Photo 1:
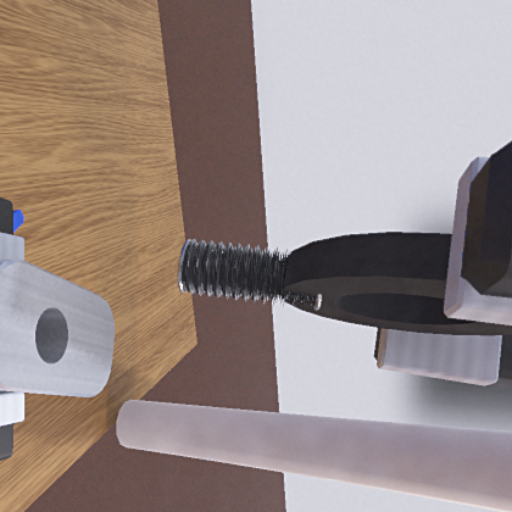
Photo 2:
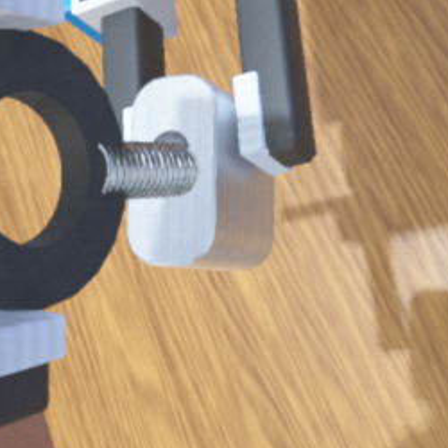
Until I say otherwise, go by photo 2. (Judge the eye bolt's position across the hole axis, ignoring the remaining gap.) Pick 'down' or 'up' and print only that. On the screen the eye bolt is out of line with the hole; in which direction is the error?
down
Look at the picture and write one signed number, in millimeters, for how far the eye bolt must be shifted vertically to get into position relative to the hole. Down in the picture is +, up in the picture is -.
-2.6 mm
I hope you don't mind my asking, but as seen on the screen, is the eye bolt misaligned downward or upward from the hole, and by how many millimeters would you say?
Downward, 2.6 mm
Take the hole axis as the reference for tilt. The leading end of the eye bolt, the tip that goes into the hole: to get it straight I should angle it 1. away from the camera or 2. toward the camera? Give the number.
1
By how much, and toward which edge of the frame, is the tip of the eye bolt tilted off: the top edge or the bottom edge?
10° toward the top edge
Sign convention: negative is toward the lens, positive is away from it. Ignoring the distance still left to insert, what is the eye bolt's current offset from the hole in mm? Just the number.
-16.3
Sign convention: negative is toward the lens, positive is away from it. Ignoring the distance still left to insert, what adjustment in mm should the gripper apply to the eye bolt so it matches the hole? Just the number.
16.3
